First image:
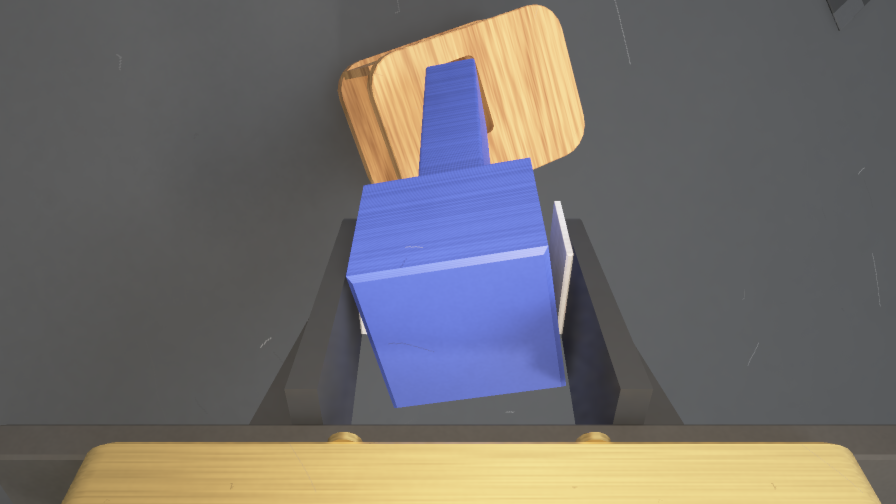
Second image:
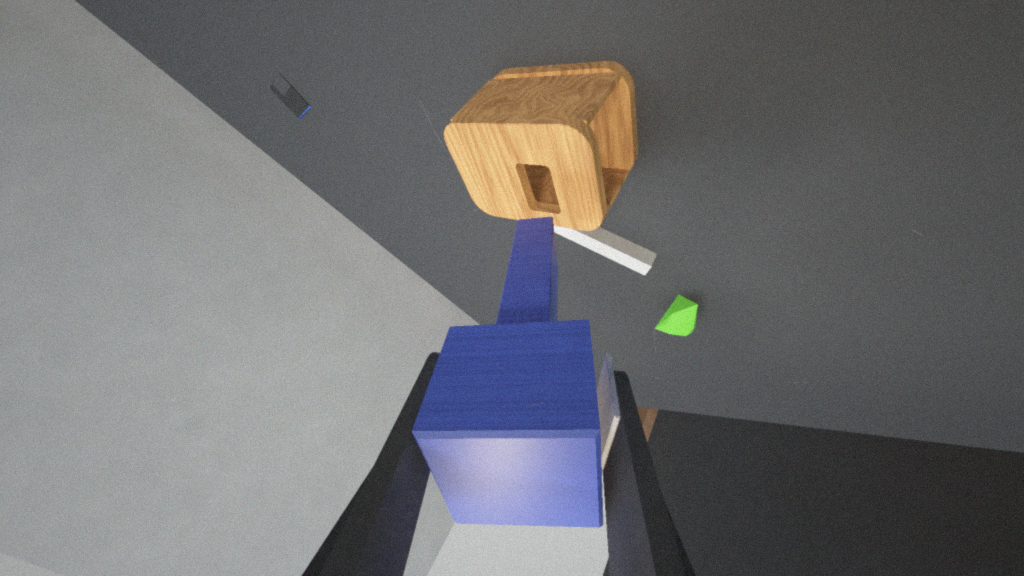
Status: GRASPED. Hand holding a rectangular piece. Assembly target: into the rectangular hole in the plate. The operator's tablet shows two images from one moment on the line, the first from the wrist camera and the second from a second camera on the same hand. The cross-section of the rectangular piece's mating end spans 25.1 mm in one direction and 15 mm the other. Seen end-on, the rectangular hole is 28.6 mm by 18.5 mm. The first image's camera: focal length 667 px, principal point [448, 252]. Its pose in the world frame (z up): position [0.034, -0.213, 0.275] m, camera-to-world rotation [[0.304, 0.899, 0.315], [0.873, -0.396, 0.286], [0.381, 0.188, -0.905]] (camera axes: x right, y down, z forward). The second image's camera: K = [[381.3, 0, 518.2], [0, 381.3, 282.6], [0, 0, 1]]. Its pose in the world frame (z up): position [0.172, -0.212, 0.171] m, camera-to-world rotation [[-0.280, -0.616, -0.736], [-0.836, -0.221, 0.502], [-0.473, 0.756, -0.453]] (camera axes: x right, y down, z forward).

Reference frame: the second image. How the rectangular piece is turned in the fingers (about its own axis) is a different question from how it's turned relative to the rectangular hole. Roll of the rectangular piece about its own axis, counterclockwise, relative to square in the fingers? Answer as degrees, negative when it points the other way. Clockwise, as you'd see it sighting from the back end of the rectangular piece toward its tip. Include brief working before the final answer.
Across its tip, its midline runs from [523, 245] to [553, 242]
Square in the fingers, that would run from [522, 242] to [553, 245]
So it's rolled about 11° counterclockwise
=> 11
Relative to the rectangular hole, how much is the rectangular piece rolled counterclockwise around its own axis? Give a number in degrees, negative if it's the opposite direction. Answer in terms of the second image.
-3
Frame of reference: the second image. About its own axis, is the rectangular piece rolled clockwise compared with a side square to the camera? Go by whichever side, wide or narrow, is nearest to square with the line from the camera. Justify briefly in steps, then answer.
Across its tip, its midline runs from [523, 245] to [553, 242]
Square to the camera, that would run from [522, 242] to [553, 245]
So it's rolled about 11° counterclockwise
=> no
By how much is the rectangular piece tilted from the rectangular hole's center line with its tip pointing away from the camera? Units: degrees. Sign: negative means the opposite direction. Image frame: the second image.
31
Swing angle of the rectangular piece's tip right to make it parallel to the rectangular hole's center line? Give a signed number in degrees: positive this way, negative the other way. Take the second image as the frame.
11
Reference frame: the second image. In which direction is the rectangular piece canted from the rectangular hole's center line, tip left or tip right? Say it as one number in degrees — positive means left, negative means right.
11
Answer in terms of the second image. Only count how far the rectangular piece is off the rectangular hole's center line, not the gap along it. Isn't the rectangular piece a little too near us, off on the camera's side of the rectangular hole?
Yes
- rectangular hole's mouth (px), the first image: [462, 100]
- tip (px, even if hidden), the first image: [457, 100]
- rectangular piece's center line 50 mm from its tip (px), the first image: [459, 182]
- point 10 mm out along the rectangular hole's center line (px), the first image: [473, 100]
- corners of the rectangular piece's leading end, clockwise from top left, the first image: [428, 68], [472, 59], [484, 130], [443, 137]
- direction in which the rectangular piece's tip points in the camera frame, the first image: [0.00, -0.60, 0.80]
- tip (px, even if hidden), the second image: [538, 243]
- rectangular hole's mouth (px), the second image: [538, 189]
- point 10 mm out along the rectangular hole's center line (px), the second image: [529, 203]
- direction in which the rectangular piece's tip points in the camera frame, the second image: [0.09, -0.56, 0.82]
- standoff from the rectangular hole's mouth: 28.9 mm
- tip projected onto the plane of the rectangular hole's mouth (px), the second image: [566, 200]
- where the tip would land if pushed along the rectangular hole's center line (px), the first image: [424, 101]
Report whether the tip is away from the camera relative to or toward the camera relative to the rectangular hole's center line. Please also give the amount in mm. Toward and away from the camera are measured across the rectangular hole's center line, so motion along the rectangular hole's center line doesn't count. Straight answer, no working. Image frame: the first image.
toward, 14.4 mm
